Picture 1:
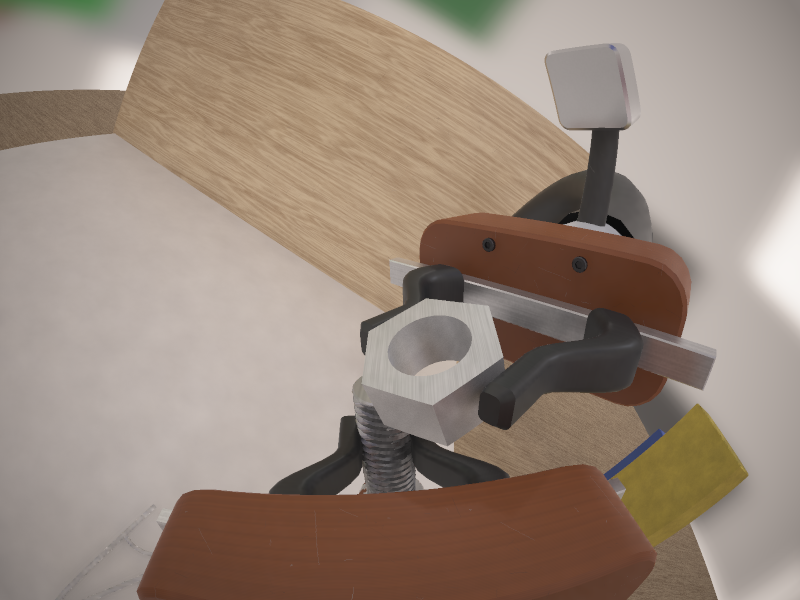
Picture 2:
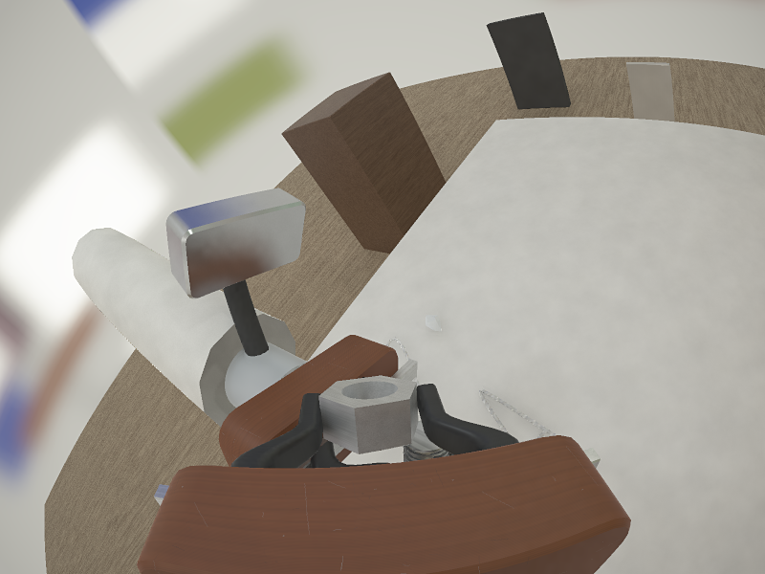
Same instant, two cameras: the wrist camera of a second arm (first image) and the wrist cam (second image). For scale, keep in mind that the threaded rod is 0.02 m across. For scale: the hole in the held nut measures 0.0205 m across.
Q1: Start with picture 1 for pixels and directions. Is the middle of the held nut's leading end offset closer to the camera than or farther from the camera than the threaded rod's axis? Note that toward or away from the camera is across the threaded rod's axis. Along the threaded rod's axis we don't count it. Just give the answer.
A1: Closer

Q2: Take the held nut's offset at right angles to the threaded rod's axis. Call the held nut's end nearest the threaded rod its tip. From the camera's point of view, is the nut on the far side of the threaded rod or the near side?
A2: The near side

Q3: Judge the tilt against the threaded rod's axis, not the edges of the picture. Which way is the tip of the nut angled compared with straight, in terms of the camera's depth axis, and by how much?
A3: Away from the camera, 13°

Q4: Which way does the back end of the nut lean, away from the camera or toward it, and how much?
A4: Toward the camera, 13 degrees.

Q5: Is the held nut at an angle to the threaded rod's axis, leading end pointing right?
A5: Yes

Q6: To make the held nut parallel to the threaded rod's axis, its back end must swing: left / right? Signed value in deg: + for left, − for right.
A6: -14
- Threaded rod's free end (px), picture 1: (382, 385)
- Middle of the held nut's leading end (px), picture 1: (443, 388)
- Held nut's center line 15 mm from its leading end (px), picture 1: (430, 349)
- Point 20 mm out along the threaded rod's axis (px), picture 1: (378, 329)
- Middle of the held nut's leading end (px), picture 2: (372, 431)
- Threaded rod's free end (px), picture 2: (427, 434)
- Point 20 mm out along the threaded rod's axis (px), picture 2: (428, 396)
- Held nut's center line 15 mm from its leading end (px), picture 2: (369, 394)
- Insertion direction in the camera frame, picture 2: [0.05, 0.94, 0.34]
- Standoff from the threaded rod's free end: 8.2 mm
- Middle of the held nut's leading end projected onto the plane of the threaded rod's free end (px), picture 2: (374, 446)
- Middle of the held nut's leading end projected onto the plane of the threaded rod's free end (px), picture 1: (442, 411)
